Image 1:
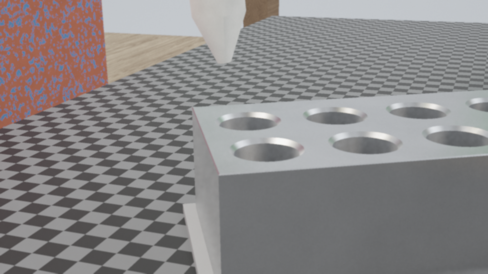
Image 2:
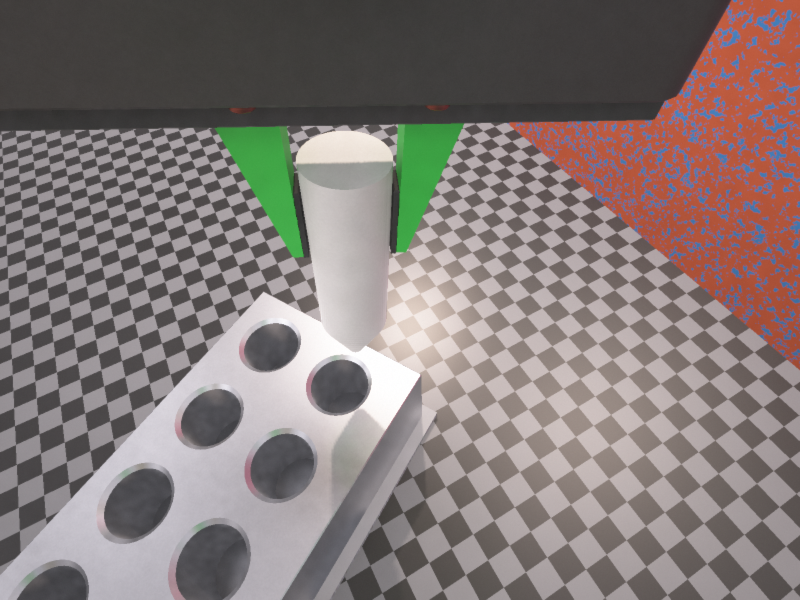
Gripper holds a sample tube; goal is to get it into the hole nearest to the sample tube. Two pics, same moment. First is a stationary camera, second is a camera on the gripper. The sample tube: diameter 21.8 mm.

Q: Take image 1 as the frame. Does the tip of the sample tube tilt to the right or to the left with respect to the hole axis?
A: Right
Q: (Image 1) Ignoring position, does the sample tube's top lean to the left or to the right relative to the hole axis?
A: Left
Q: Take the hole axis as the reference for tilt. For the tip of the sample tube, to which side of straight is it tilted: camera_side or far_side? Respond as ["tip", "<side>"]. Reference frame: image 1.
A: ["tip", "camera_side"]
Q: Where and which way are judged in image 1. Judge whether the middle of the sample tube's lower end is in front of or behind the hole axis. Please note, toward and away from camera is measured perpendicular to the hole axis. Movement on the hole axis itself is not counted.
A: Behind
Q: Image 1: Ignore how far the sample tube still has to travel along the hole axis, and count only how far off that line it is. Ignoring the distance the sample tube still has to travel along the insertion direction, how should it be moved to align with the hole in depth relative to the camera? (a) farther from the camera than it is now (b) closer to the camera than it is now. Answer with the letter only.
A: b
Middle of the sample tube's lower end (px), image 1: [224, 62]
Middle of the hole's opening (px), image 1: [248, 120]
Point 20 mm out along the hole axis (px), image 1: [247, 73]
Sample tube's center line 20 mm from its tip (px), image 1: [218, 12]
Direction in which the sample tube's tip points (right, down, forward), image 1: [0.11, 0.96, 0.27]
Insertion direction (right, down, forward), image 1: [0.01, 0.95, 0.31]
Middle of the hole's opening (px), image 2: [338, 383]
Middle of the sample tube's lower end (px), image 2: [355, 346]
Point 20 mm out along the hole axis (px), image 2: [330, 361]
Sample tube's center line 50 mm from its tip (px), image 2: [350, 253]
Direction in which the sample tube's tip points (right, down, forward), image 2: [-0.05, 0.60, 0.80]
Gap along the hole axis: 24 mm
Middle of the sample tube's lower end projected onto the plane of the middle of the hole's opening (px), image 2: [362, 373]
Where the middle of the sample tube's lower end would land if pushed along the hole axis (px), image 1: [225, 118]
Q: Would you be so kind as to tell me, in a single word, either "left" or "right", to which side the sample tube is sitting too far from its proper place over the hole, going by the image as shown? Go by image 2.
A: right
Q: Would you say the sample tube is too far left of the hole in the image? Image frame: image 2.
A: No
